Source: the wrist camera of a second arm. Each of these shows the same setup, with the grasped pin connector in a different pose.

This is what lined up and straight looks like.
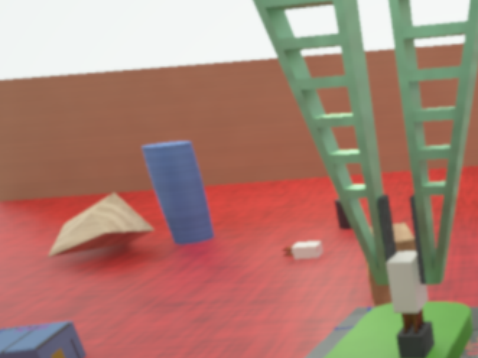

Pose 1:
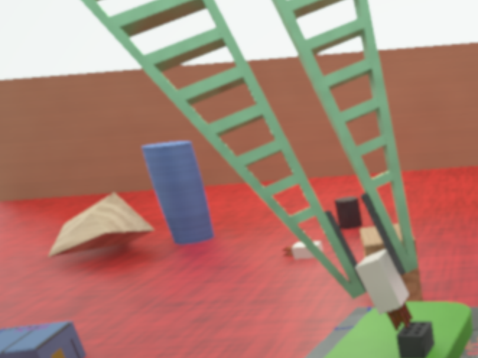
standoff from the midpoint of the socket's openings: 1 mm

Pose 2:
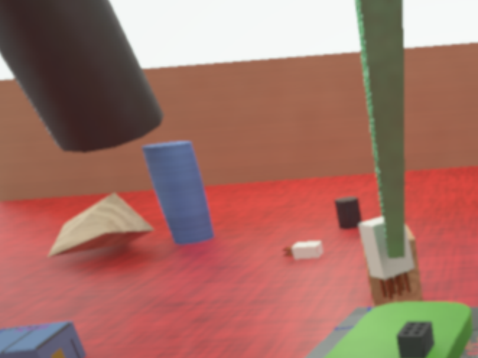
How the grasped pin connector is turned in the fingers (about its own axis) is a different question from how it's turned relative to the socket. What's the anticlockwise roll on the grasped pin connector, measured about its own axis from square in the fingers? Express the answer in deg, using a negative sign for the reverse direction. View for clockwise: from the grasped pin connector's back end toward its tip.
31
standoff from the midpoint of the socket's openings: 12 mm

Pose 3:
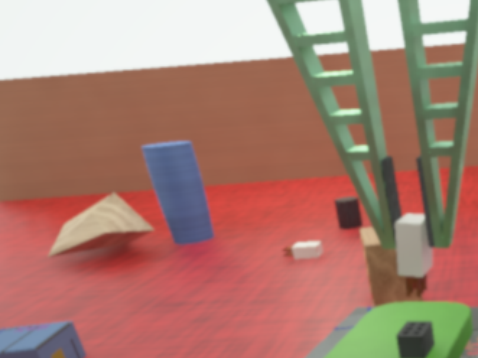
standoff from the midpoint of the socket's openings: 11 mm
